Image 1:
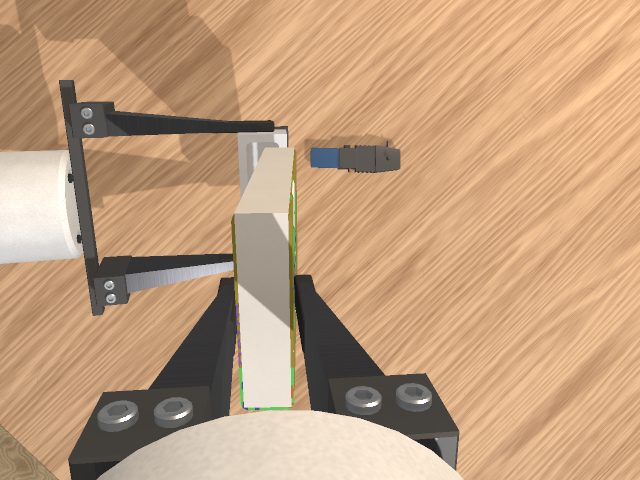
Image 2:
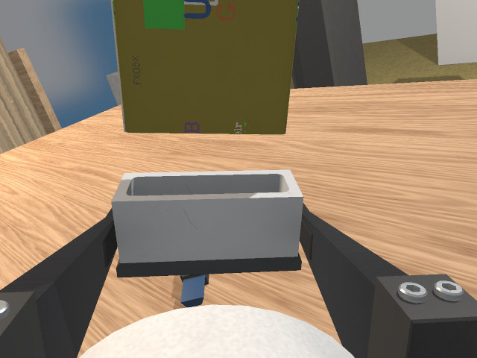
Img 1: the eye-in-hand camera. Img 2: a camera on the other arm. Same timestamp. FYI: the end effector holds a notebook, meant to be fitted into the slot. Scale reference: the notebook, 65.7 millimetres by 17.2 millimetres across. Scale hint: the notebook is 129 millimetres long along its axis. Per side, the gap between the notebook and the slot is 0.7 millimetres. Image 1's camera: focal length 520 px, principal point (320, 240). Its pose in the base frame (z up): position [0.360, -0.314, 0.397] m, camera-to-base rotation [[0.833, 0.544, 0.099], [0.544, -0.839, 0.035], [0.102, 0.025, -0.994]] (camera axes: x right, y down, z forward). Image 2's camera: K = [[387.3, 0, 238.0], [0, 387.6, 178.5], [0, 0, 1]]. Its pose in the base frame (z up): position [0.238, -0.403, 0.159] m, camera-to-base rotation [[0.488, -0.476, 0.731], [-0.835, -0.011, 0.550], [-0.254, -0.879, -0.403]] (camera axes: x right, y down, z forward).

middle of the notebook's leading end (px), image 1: (280, 208)
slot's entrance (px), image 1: (264, 200)
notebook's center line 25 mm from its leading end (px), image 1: (279, 222)
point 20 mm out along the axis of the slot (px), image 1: (263, 208)
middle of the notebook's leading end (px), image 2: (206, 126)
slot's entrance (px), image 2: (208, 184)
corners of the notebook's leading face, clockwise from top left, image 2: (131, 118), (279, 120), (286, 134), (123, 132)
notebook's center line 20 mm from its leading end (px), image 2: (206, 78)
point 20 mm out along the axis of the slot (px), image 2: (207, 139)
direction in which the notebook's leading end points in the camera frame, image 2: [-0.04, 0.89, 0.46]
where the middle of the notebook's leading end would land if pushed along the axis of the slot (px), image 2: (207, 175)
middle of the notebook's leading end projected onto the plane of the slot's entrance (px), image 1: (280, 199)

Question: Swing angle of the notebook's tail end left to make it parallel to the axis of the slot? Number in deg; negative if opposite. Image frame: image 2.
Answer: 1

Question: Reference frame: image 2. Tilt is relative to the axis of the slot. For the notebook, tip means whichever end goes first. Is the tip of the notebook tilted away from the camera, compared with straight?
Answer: Yes

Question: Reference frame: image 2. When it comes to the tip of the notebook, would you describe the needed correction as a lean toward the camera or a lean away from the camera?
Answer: Toward

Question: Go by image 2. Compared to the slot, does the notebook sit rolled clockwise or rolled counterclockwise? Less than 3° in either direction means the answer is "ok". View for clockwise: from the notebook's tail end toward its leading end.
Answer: ok

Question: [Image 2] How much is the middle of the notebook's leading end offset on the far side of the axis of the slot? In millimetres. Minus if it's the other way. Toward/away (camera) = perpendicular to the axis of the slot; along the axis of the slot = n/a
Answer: 9

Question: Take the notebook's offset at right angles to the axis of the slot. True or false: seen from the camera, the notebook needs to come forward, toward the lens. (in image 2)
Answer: True

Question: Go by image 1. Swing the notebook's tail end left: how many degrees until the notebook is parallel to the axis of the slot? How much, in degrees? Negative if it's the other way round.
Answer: -3
